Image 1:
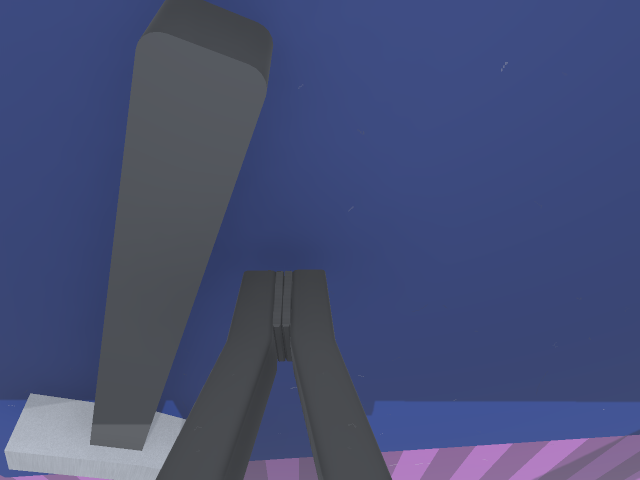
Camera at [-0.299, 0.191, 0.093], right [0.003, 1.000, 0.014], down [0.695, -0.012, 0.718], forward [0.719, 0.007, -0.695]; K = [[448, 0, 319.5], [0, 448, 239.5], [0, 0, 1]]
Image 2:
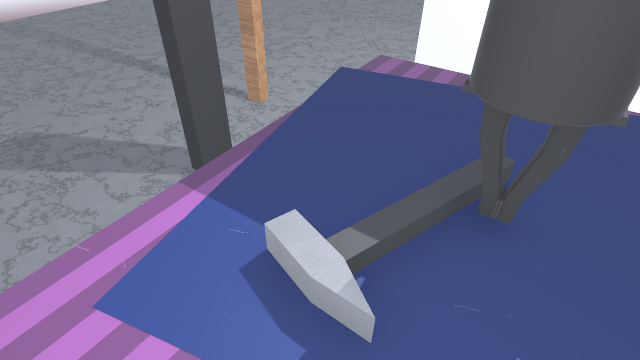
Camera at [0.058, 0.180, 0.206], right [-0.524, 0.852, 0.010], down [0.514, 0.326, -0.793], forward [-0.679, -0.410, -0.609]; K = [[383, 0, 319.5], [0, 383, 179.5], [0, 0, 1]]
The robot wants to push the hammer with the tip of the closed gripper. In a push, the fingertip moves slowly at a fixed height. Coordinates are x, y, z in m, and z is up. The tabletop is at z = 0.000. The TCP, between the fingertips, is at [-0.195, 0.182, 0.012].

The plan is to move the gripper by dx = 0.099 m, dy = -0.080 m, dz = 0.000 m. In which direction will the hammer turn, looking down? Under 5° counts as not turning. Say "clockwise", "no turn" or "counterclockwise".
counterclockwise
